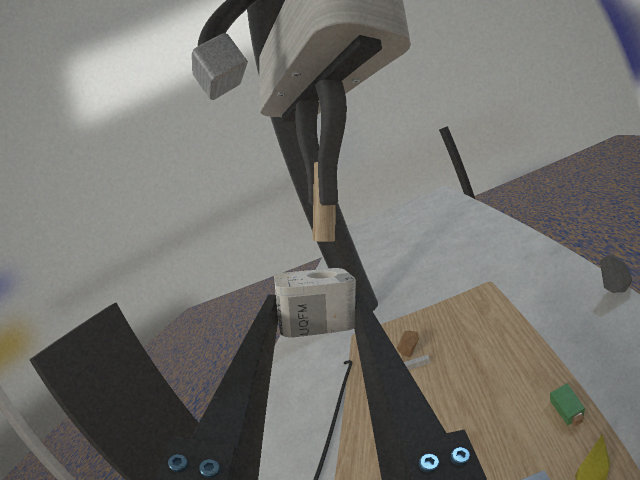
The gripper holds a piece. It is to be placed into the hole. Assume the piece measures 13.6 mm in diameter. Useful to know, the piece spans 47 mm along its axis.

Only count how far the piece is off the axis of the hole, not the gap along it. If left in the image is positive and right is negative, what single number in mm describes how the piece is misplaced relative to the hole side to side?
-1.8 mm
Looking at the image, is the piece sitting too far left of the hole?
No
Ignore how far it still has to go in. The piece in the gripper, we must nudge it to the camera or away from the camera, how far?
To the camera, 33.8 mm.
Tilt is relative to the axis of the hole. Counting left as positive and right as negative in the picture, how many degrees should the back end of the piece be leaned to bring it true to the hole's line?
4°
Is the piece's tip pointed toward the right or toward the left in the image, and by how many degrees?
Toward the left, 4°
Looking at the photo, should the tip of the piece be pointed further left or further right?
It should be pointed further right.
